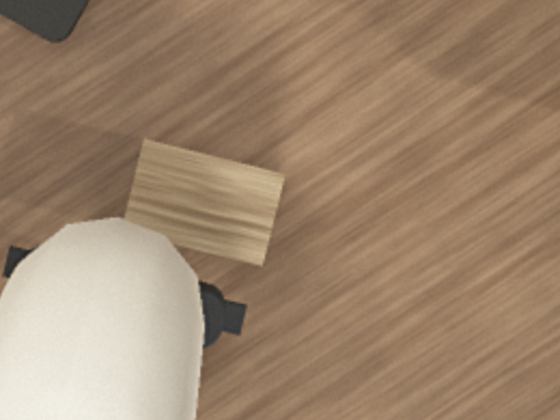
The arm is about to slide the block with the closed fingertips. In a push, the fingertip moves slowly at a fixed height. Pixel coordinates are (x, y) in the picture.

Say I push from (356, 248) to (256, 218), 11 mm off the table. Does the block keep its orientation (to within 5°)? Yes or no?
Yes
